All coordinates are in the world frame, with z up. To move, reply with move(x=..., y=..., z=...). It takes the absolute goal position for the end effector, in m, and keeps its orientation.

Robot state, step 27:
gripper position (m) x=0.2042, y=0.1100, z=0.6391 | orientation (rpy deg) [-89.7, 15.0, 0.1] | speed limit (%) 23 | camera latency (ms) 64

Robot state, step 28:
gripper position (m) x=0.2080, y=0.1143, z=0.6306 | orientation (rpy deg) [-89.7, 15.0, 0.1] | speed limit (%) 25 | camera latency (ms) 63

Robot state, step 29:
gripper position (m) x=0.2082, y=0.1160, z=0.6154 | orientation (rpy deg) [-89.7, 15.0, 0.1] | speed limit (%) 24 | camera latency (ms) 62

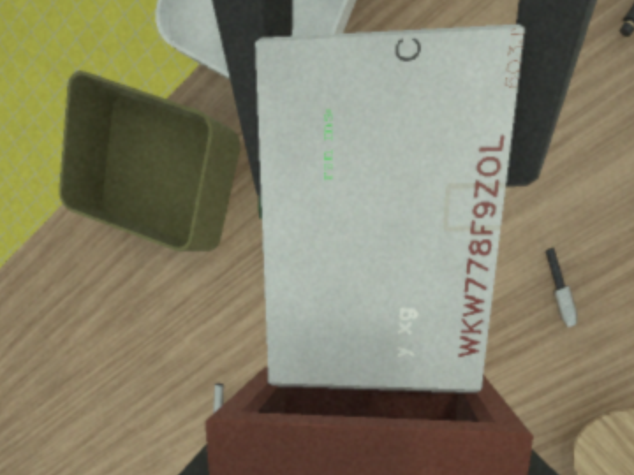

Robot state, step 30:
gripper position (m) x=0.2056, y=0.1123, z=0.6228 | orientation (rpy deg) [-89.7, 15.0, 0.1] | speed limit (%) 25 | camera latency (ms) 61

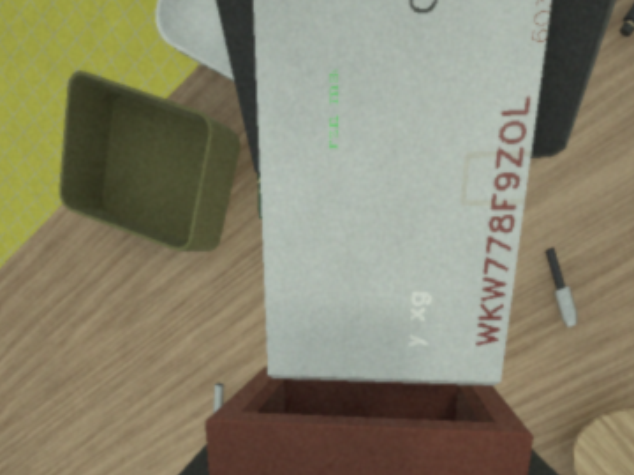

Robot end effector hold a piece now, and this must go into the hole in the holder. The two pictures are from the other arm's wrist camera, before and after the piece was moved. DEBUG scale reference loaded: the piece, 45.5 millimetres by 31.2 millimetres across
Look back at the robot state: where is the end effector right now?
x=0.2056, y=0.1123, z=0.6228
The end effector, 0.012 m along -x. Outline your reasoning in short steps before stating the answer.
Now at x=0.2056, y=0.1123, z=0.6228
Move by x=-0.0120, y=0.0000, z=0.0000
x: 0.2056 - 0.0120 = 0.1936
y: 0.1123 + 0.0000 = 0.1123
z: 0.6228 + 0.0000 = 0.6228
So: move(x=0.1936, y=0.1123, z=0.6228)
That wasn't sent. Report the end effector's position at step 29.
x=0.2082, y=0.1160, z=0.6154
